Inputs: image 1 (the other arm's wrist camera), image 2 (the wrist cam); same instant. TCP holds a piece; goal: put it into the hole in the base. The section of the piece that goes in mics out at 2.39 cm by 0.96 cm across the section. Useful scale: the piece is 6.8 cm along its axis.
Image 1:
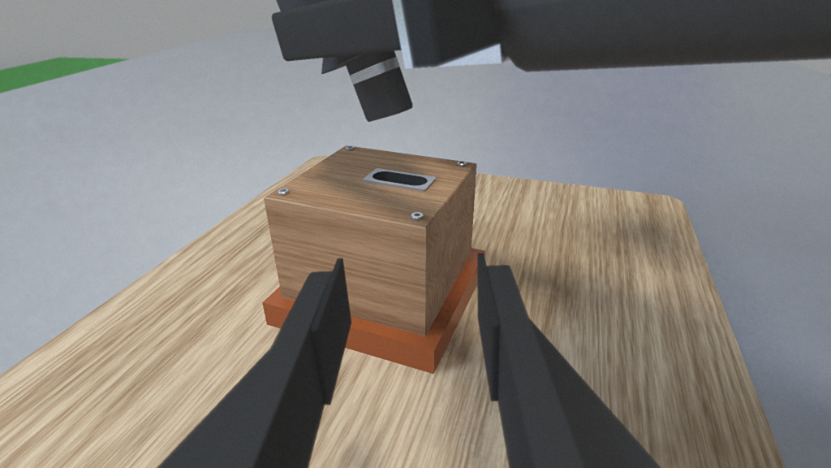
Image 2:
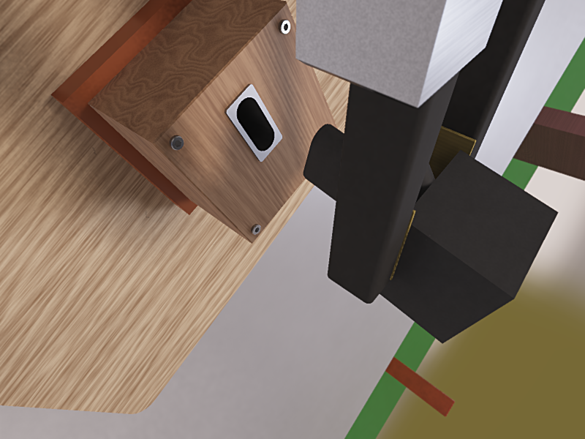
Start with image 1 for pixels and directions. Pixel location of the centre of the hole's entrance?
(399, 178)

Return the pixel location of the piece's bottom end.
(389, 114)

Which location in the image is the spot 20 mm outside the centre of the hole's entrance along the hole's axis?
(398, 131)

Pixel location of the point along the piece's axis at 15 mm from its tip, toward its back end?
(376, 76)

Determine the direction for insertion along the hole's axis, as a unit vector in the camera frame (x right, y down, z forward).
[0.00, 0.87, 0.50]

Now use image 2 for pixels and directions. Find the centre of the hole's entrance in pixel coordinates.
(256, 125)

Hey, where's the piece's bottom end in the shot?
(315, 151)

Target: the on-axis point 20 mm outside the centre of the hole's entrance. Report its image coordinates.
(295, 142)

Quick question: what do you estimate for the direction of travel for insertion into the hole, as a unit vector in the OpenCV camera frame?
[-0.70, -0.42, 0.58]

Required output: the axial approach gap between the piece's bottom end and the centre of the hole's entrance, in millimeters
27

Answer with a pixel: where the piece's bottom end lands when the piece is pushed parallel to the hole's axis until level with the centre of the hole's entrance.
(262, 128)

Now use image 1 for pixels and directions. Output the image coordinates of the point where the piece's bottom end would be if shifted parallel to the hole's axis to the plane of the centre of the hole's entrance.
(391, 178)

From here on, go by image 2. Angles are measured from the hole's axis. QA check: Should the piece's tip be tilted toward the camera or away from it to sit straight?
The tip should be tilted 19° away from the camera.

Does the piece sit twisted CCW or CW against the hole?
It sits twisted 21° CW.

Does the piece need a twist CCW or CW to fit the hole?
It needs a 21° twist CCW.

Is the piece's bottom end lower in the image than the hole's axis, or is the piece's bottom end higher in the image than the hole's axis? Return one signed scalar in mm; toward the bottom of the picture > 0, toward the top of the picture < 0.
0

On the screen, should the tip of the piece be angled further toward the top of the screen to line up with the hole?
No

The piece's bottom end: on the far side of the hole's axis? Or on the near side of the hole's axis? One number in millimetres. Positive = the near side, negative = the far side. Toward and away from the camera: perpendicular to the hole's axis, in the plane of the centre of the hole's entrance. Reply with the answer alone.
-3

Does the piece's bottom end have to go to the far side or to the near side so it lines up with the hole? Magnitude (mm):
3 mm to the near side
